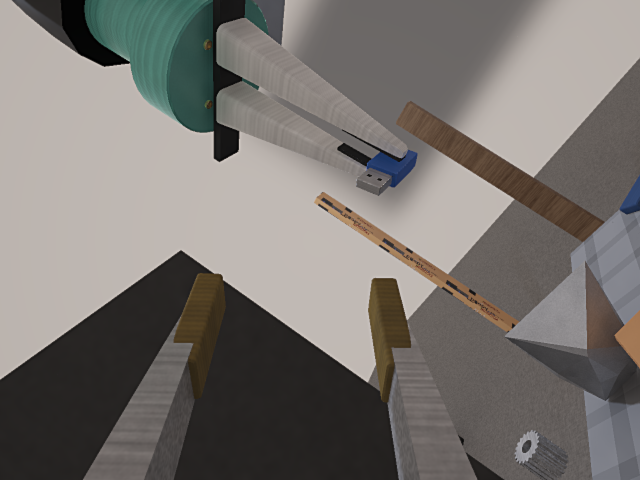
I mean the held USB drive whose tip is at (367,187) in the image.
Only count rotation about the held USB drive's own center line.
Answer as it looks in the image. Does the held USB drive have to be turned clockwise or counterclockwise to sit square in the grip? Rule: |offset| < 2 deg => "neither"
Clockwise
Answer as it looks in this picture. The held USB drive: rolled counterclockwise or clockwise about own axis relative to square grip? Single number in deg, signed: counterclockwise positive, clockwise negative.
9
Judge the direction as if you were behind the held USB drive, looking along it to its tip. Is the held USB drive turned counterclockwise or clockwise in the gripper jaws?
Clockwise
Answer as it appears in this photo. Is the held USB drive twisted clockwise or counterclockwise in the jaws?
Counterclockwise
